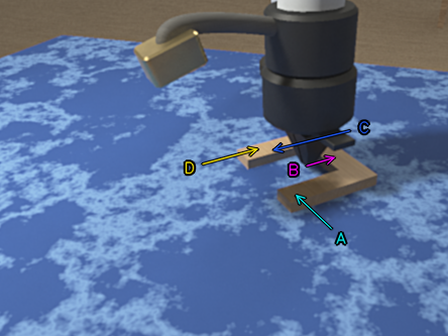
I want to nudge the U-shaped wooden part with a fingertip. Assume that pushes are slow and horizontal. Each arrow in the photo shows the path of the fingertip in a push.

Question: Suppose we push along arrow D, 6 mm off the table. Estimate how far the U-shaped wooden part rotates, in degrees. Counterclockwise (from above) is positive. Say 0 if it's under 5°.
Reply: -12
